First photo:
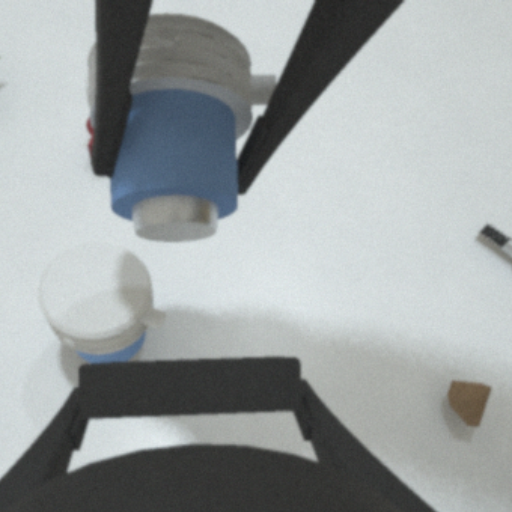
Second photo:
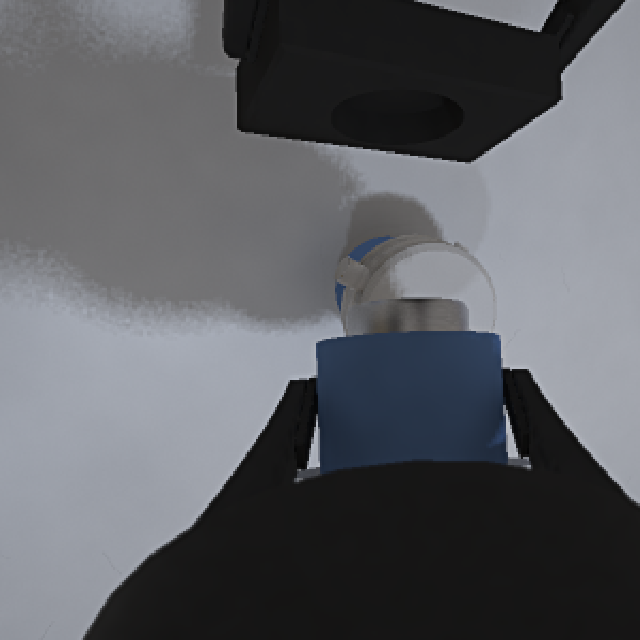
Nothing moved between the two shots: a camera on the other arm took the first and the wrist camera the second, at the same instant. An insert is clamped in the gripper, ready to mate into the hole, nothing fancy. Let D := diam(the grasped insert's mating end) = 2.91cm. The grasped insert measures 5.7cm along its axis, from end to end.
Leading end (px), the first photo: x=176, y=233
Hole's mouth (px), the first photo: x=188, y=359
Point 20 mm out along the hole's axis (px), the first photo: x=186, y=299
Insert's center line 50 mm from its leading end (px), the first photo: x=170, y=86
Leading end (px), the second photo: x=407, y=307
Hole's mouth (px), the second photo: x=397, y=119
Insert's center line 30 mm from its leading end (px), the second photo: x=412, y=434
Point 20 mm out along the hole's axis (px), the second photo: x=401, y=202
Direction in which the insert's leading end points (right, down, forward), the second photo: [-0.05, -0.99, 0.09]
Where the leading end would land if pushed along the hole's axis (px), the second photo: x=399, y=130
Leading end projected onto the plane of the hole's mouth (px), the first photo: x=180, y=359
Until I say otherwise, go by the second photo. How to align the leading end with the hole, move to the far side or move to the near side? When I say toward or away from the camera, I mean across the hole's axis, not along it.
Near side
